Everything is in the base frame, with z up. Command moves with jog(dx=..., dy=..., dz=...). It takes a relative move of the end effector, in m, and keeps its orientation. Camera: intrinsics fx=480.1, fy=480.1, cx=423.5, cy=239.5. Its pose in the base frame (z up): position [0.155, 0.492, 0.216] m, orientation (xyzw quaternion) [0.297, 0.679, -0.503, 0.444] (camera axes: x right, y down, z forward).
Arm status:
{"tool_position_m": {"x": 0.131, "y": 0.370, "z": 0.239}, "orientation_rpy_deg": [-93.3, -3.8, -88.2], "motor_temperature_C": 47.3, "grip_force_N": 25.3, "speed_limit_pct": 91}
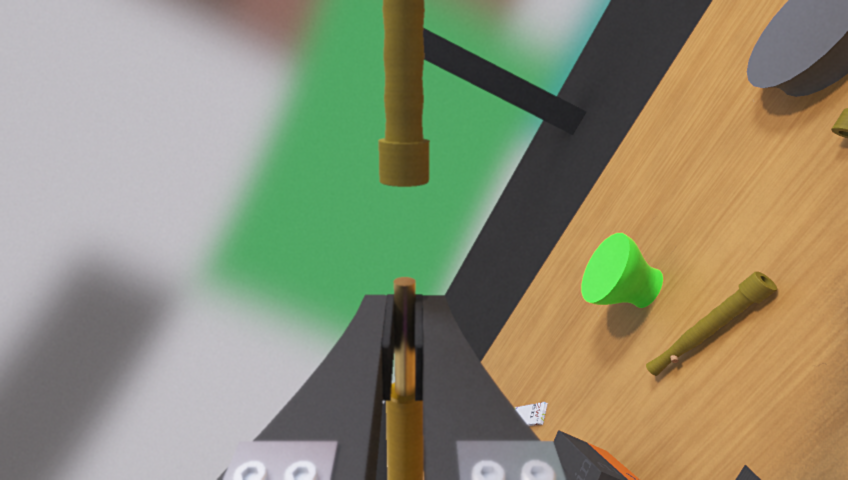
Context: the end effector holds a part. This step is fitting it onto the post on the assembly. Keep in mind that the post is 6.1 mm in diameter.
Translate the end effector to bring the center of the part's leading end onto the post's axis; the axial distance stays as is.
jog(dx=0.000, dy=0.000, dz=0.000)
